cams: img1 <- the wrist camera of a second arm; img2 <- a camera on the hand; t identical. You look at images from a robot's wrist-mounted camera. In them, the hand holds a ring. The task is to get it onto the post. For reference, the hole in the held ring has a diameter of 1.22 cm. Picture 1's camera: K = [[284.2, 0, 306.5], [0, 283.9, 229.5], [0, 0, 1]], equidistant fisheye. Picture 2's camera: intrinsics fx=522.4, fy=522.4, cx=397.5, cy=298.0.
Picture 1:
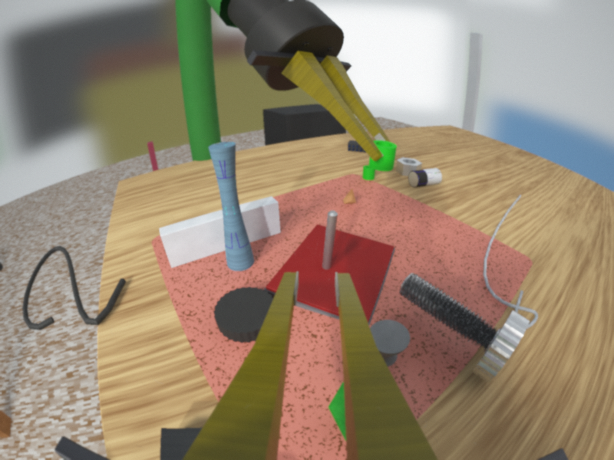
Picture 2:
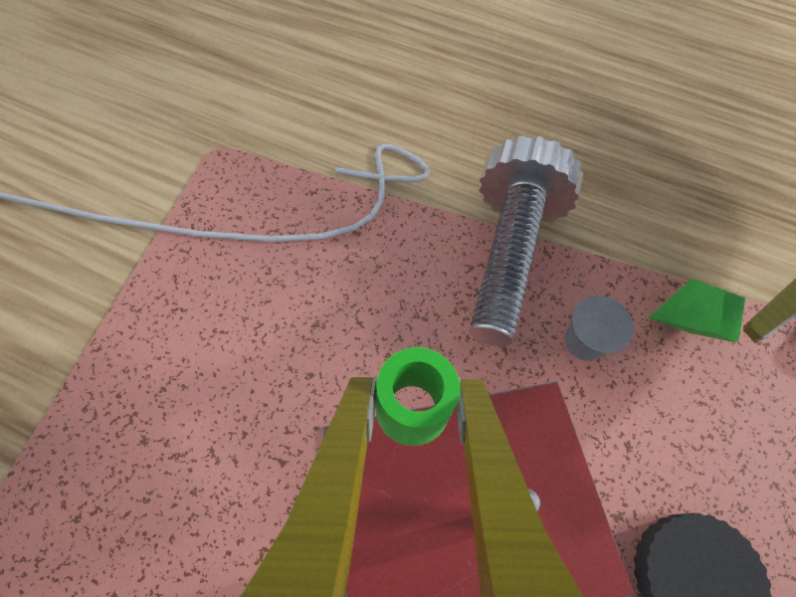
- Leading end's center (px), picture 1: (381, 166)
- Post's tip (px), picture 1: (332, 211)
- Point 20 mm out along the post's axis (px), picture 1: (335, 187)
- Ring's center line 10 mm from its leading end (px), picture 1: (382, 154)
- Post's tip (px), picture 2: (528, 500)
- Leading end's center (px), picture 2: (412, 408)
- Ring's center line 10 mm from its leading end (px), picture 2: (415, 397)
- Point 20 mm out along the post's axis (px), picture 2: (545, 490)
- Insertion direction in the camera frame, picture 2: [-0.01, 0.48, 0.88]
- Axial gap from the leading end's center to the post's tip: 32.3 mm
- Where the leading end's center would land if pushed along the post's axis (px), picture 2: (408, 437)
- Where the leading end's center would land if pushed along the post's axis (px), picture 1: (374, 202)
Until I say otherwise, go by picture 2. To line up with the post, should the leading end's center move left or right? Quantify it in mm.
36.2 mm right
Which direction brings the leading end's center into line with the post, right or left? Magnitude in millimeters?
36.2 mm right
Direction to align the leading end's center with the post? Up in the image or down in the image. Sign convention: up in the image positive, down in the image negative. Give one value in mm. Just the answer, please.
-18.9
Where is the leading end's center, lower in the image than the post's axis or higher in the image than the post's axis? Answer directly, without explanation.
Higher
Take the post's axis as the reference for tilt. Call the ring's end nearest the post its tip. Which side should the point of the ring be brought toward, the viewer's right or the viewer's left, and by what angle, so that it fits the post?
The viewer's right, 2.3°
